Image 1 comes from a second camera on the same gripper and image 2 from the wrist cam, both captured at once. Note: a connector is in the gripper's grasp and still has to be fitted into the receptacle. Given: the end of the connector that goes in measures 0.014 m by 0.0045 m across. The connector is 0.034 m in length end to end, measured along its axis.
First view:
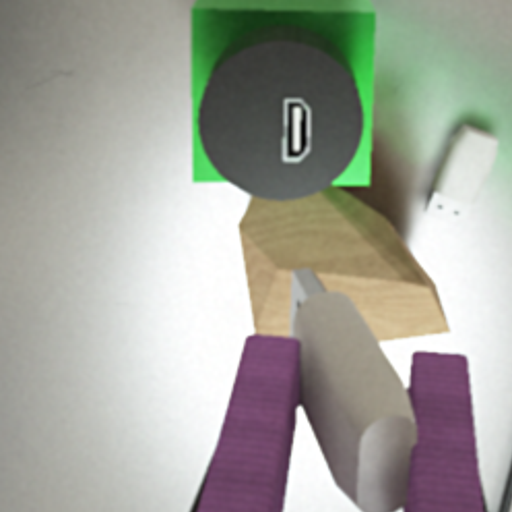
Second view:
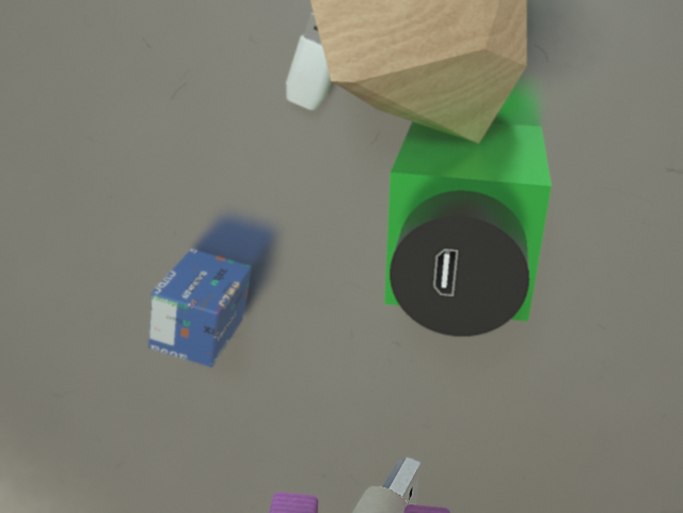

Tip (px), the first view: (304, 310)
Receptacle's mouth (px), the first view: (296, 130)
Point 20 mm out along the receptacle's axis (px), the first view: (297, 160)
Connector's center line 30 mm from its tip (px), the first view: (375, 445)
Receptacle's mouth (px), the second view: (445, 272)
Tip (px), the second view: (407, 483)
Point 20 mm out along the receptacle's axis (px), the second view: (439, 308)
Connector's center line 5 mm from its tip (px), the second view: (396, 503)
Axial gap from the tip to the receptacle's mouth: 82 mm
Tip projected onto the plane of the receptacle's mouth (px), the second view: (442, 273)
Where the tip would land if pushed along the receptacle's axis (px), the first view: (300, 129)

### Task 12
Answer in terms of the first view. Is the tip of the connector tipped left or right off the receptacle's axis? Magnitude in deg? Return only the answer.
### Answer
Left, 15°

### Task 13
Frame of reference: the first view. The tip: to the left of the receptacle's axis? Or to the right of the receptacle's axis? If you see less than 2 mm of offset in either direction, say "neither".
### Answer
neither

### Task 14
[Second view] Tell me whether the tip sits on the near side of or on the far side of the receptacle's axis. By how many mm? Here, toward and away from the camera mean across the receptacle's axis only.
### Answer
0 mm
